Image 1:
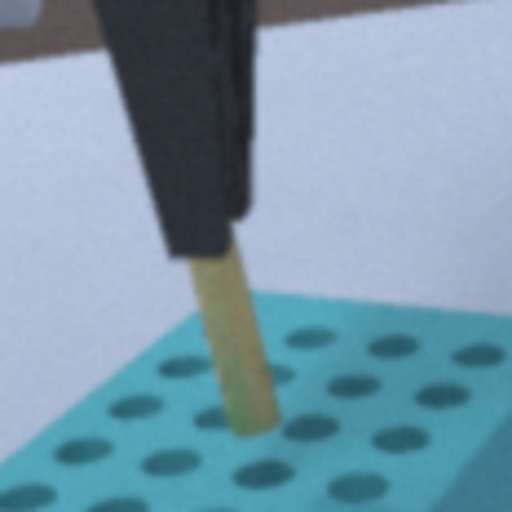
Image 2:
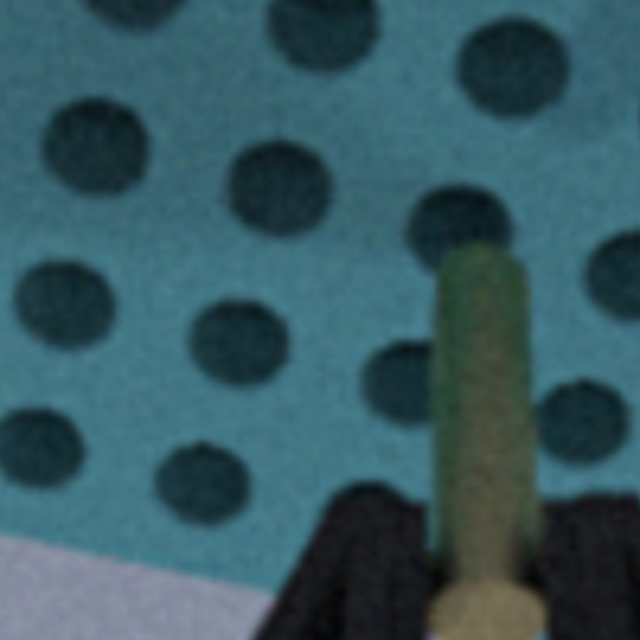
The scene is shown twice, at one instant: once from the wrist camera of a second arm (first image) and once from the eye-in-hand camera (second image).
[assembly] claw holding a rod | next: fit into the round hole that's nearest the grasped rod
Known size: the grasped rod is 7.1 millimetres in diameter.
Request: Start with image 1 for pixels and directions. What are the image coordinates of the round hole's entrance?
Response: [264, 473]

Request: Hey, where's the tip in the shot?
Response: [256, 425]

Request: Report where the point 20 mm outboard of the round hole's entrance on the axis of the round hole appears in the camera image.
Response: [249, 337]

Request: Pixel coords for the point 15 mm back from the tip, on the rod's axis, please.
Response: [230, 323]

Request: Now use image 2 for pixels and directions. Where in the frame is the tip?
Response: [481, 282]

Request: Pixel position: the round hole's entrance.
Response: [460, 233]

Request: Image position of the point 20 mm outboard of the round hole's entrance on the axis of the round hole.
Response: [462, 370]

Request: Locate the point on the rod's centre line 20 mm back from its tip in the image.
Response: [484, 465]

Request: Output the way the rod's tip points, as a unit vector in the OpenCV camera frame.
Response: [0.00, -0.71, 0.70]

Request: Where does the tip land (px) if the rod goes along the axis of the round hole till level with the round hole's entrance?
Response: [480, 232]

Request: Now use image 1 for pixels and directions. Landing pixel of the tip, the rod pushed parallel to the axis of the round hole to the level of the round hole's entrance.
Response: [262, 478]

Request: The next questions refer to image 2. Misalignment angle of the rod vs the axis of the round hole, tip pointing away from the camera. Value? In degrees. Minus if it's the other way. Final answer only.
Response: -7.8

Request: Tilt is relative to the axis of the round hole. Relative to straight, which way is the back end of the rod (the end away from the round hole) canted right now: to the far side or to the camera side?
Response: Far side

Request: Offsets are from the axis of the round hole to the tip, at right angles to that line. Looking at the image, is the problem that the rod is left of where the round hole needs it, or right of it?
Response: It's right of it.

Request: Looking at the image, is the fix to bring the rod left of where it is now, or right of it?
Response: The fix is to bring it left.
